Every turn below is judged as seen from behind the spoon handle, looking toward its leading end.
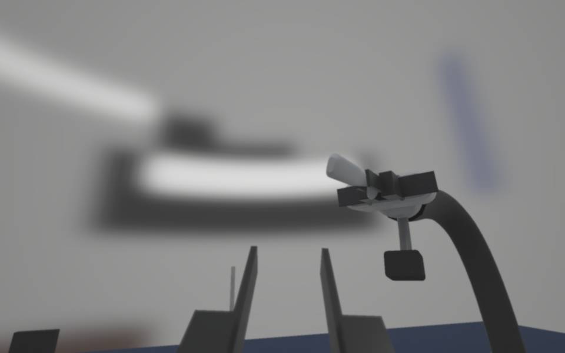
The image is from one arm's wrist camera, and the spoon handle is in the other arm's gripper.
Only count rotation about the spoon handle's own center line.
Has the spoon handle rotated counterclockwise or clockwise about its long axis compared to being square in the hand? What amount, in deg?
counterclockwise, 23 deg
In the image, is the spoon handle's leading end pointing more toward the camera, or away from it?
toward
